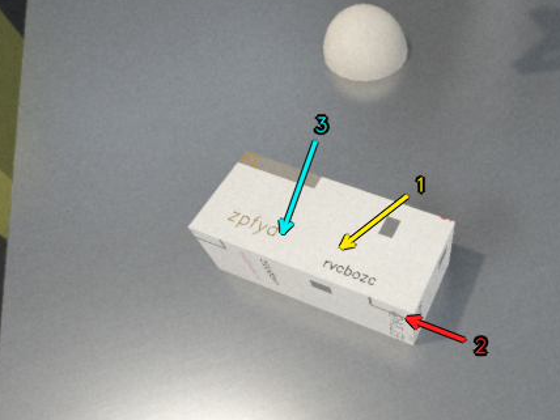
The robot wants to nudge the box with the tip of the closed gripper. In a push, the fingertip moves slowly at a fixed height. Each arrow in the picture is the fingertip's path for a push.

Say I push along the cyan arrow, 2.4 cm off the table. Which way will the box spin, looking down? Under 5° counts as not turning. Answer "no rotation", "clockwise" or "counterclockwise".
counterclockwise
